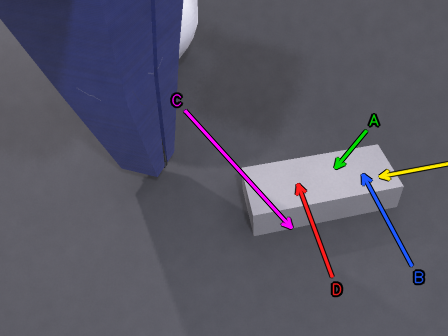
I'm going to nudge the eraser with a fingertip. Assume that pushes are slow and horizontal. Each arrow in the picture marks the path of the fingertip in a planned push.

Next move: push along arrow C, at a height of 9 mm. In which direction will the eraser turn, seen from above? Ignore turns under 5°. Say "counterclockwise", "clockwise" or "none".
counterclockwise
